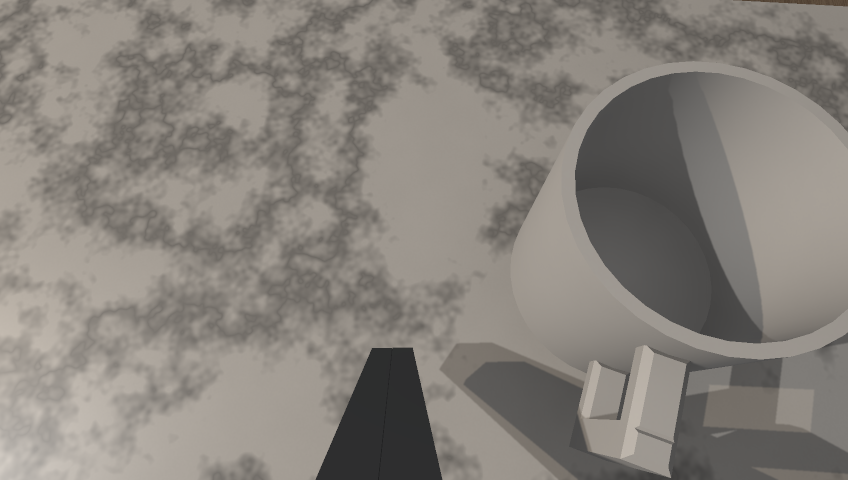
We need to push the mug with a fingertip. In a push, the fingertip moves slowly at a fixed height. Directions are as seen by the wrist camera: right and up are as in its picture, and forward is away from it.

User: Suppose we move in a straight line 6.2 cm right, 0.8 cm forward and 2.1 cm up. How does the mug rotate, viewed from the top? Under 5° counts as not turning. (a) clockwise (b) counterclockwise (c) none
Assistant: c

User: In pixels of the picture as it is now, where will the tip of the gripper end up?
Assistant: (575, 291)

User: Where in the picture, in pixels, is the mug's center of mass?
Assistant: (642, 265)

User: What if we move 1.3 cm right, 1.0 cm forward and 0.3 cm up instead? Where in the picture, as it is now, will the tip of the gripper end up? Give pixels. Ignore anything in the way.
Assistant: (432, 345)

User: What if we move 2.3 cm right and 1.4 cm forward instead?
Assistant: (460, 349)
